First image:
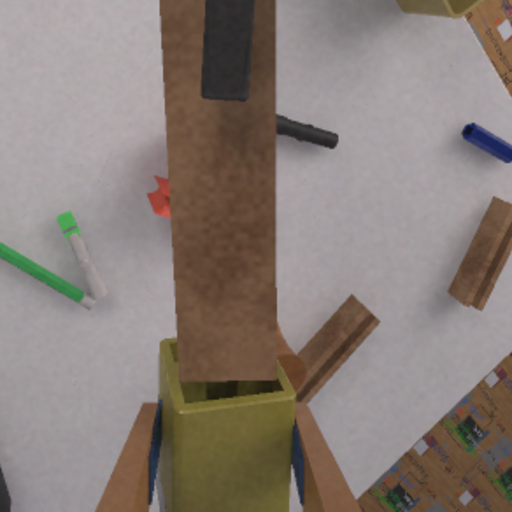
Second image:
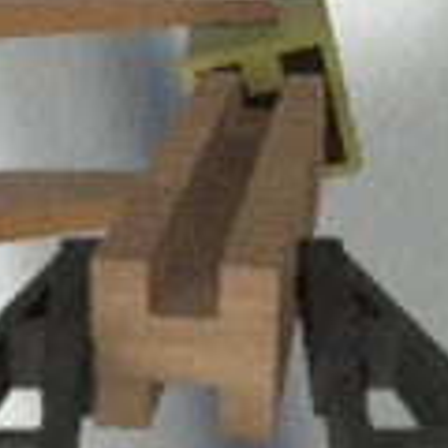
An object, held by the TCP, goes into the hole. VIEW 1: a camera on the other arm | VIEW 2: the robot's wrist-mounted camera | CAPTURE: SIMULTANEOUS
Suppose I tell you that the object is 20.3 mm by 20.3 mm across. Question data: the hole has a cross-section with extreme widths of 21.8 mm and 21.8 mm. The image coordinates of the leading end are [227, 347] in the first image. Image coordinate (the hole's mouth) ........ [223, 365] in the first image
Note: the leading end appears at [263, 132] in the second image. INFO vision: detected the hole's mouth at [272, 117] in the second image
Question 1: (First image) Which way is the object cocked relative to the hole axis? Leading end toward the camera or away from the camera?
Away
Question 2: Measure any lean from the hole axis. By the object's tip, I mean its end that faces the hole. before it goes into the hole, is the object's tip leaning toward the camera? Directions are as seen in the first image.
no
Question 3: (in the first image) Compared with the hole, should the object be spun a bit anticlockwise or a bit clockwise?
anticlockwise
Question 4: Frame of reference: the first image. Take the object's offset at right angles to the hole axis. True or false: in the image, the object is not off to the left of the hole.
True
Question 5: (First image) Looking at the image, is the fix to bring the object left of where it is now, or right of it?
The fix is to bring it left.
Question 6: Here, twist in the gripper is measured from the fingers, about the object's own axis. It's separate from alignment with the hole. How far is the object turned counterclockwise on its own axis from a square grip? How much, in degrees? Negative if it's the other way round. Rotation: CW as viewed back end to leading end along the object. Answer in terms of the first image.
-0.1
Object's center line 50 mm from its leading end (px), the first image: [221, 137]
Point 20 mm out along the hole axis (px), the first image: [226, 283]
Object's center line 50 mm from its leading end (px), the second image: [227, 231]
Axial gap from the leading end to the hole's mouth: 5.6 mm
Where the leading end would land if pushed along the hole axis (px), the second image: [262, 121]
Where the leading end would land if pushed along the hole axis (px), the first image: [226, 370]
